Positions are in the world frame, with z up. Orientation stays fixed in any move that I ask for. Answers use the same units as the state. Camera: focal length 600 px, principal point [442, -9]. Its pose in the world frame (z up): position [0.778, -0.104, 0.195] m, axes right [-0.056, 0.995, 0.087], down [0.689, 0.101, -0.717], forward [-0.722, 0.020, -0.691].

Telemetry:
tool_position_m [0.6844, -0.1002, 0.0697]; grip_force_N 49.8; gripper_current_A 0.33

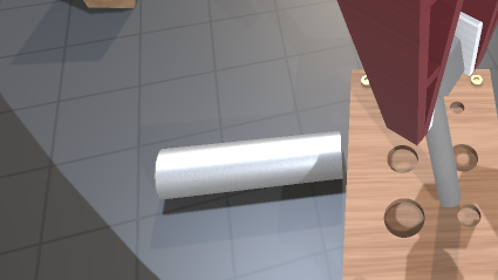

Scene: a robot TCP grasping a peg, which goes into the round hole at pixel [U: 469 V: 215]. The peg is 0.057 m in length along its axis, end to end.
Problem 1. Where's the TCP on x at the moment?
0.6844 m

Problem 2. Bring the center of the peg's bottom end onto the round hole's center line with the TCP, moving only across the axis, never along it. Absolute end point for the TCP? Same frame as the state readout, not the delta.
[0.6881, -0.0942, 0.0697]
